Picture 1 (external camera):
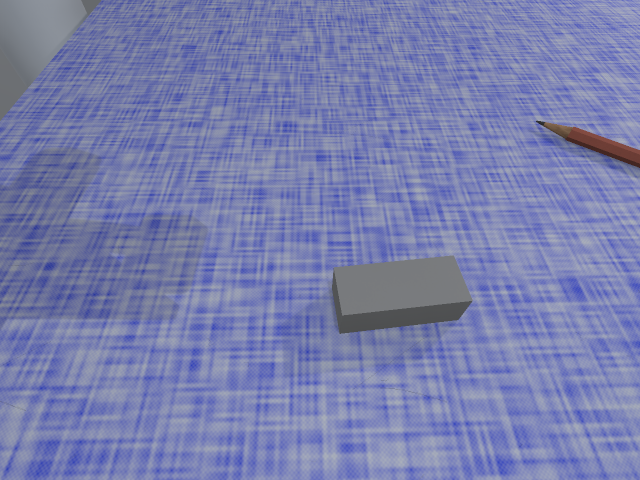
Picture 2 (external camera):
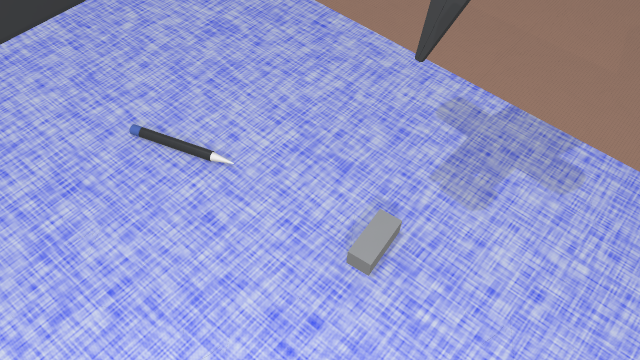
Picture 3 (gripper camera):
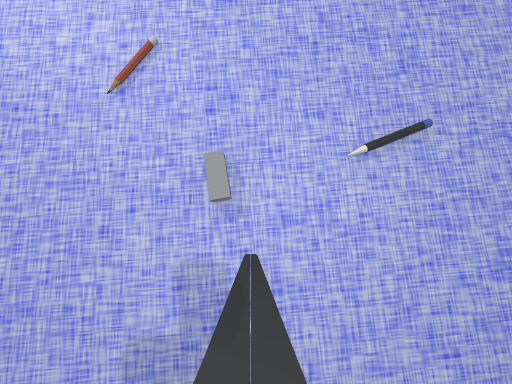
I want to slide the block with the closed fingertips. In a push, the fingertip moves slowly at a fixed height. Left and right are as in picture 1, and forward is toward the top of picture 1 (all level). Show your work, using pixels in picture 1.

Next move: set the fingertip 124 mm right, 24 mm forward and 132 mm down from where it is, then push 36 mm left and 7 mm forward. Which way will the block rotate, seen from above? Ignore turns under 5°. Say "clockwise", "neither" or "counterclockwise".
Center of mass: [397, 294]
Path: [521, 318] to [431, 302]
The line of the push goes through the center of mass.
That leaves almost no lever to turn it.
Answer: neither
